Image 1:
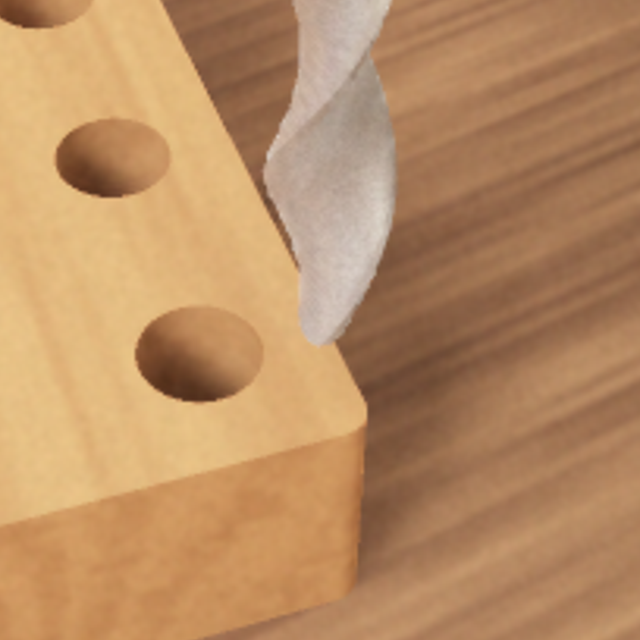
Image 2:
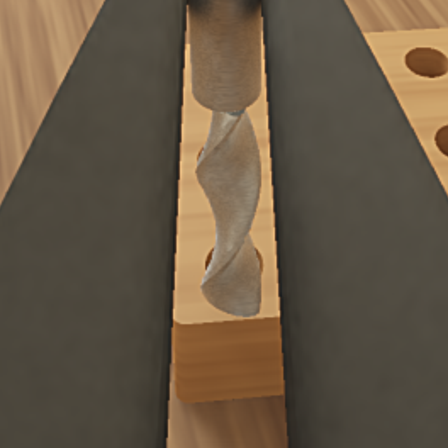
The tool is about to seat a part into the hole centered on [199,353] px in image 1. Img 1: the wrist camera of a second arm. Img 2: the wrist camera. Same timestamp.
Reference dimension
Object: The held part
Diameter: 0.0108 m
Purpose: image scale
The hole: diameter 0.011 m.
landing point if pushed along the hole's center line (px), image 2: [231, 318]
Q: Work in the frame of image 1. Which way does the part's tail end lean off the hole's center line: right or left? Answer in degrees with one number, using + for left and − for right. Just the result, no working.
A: 1.3
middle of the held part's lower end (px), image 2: [231, 301]
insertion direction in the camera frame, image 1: [0.03, 0.76, 0.65]
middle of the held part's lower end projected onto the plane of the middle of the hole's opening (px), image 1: [326, 335]
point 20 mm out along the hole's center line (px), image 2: [234, 188]
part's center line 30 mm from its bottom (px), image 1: [331, 30]
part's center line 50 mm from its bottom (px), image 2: [226, 78]
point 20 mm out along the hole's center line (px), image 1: [197, 184]
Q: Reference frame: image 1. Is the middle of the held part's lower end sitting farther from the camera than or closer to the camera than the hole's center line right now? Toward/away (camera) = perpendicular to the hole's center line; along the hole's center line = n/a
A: farther
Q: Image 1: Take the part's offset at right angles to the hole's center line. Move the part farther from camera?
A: No
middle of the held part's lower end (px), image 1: [328, 298]
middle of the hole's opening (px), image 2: [234, 264]
